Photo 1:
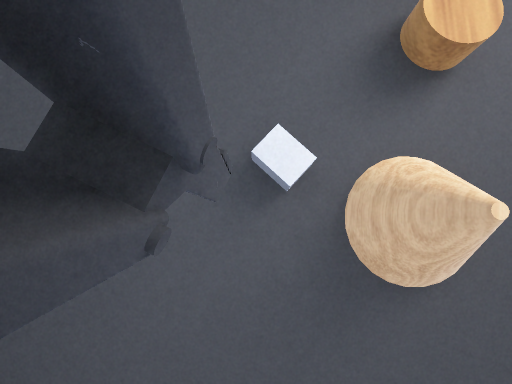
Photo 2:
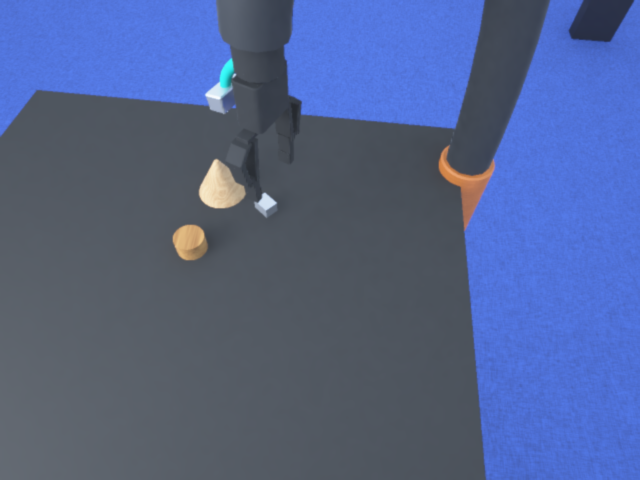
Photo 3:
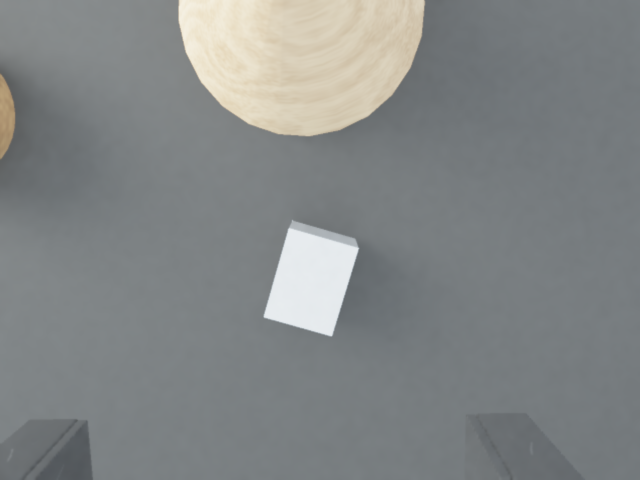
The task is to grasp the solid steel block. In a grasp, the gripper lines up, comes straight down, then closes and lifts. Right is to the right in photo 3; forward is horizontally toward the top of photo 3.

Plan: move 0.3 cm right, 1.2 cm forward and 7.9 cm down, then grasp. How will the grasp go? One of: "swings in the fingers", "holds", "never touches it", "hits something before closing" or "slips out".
holds
